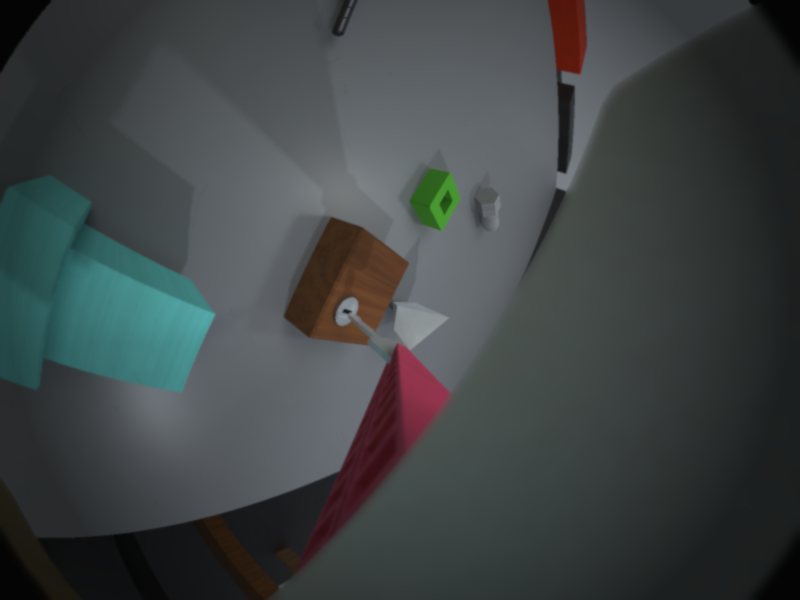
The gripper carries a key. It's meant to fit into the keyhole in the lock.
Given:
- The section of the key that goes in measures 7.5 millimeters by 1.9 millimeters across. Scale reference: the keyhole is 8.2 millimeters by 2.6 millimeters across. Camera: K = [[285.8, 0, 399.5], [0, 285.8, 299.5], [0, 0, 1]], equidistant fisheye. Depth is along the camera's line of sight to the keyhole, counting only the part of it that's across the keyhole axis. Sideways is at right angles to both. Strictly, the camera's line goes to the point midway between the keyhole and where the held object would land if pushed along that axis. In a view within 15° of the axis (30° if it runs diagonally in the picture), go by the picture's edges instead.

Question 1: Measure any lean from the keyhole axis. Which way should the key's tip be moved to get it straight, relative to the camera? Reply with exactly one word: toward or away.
toward

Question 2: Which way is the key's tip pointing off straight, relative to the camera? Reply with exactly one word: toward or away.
away

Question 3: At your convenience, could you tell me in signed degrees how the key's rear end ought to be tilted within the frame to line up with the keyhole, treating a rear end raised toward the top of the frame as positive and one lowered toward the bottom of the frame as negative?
+8°

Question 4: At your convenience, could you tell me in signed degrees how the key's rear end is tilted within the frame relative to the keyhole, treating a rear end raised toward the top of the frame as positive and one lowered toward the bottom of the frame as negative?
-8°
